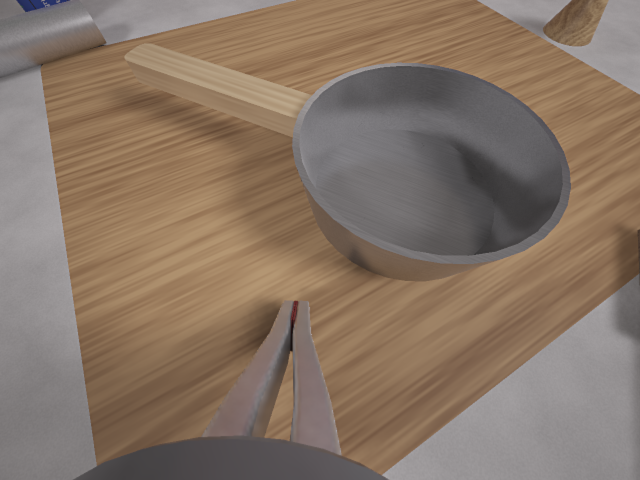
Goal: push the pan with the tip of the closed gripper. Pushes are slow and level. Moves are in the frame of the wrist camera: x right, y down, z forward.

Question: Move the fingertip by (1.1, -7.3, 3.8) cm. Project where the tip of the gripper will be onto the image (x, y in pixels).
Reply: (319, 180)

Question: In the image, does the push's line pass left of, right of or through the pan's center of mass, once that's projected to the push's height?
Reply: Left of it

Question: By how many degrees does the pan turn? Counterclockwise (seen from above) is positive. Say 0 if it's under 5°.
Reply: -21

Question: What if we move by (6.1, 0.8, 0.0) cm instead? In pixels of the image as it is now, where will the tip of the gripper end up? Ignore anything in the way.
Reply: (424, 333)

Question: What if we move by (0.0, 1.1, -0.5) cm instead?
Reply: (294, 342)

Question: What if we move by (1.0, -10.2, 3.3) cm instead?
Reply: (317, 128)
